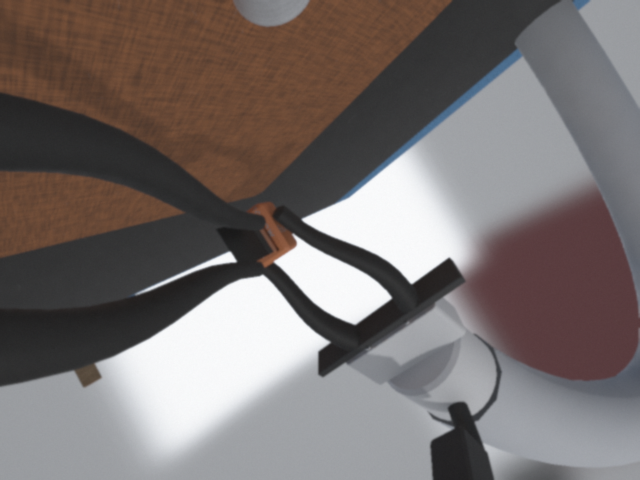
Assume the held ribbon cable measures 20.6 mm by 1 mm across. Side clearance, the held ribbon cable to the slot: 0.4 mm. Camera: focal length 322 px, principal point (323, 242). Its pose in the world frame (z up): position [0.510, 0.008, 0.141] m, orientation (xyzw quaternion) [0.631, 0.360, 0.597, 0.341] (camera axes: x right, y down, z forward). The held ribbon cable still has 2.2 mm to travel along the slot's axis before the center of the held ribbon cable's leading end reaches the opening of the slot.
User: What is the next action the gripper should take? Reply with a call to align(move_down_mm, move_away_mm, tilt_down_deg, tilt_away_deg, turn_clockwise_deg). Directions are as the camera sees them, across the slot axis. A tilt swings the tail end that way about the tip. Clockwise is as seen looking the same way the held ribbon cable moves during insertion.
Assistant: align(0.0, 0.0, 0, 0, 0)
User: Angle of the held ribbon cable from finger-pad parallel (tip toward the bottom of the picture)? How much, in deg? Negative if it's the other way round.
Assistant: -12
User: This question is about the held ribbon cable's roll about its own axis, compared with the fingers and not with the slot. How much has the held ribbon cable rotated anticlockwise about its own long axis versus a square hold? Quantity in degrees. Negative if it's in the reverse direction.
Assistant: 32
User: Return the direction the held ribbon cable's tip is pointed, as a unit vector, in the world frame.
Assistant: [0.95, 0.30, -0.09]
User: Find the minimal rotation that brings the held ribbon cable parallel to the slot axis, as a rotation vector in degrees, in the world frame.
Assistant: [0, 0, 0]
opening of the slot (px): (267, 234)
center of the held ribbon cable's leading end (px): (265, 234)
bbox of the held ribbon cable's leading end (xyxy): [254, 218, 276, 251]
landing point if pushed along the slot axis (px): (267, 234)
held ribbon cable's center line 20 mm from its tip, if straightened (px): (248, 241)
